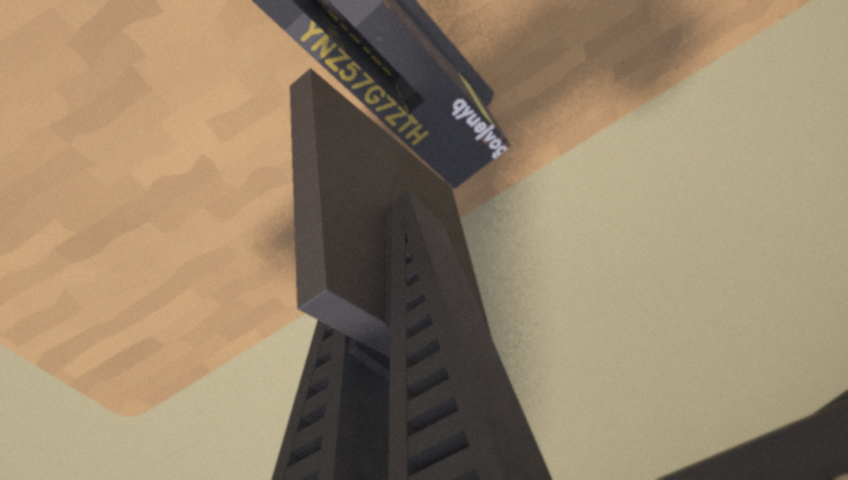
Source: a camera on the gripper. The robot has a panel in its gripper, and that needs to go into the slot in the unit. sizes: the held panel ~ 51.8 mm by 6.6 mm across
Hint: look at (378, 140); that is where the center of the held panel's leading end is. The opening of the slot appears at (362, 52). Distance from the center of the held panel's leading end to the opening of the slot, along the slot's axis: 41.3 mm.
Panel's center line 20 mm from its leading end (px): (387, 197)
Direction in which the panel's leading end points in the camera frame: [-0.15, -0.73, 0.67]
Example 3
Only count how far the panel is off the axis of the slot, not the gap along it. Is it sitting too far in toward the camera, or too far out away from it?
Too far out away from it
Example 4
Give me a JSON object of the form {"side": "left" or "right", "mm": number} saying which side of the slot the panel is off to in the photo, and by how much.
{"side": "left", "mm": 4.6}
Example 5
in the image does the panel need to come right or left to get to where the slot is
right
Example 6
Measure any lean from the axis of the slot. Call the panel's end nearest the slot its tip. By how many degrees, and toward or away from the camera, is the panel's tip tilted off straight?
2.6 degrees, toward the camera.
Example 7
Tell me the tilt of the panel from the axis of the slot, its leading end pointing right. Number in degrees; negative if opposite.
6.9
